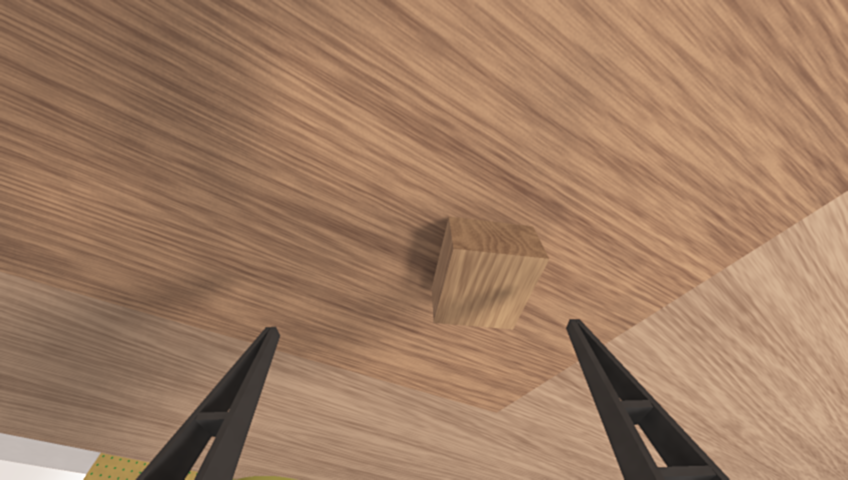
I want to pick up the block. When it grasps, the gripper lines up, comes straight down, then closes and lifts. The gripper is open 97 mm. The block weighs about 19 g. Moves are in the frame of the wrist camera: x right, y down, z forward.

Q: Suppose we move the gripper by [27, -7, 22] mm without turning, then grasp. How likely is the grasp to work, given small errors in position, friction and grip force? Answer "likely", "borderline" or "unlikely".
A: borderline

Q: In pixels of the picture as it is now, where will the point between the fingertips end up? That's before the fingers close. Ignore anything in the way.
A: [490, 295]

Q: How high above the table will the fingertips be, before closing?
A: 22 mm
